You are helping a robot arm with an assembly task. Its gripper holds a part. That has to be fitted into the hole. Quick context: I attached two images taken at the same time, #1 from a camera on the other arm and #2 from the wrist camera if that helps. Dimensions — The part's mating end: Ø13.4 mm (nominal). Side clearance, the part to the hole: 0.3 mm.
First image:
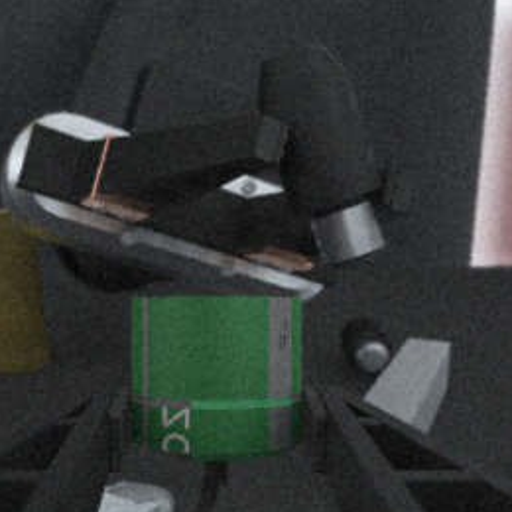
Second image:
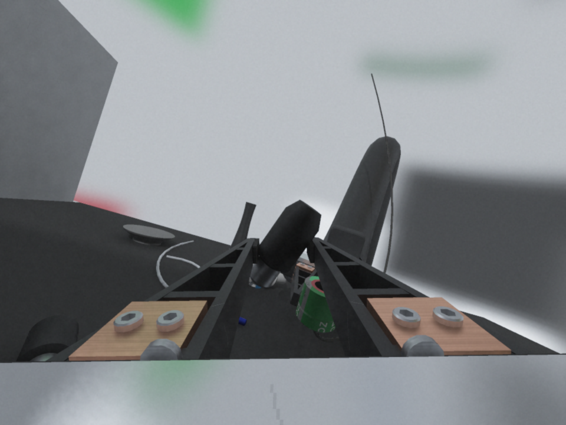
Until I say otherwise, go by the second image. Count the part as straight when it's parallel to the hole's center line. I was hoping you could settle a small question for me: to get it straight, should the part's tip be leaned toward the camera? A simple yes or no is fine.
No
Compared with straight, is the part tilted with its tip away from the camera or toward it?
It's tilted with its tip toward the camera.
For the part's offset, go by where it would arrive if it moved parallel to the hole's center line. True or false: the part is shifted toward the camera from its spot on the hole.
True
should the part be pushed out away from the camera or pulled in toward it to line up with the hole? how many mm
pushed out away from the camera, 38 mm
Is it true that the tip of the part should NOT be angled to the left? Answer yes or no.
yes
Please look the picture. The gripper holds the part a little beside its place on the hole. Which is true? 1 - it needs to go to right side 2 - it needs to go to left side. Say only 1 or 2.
1
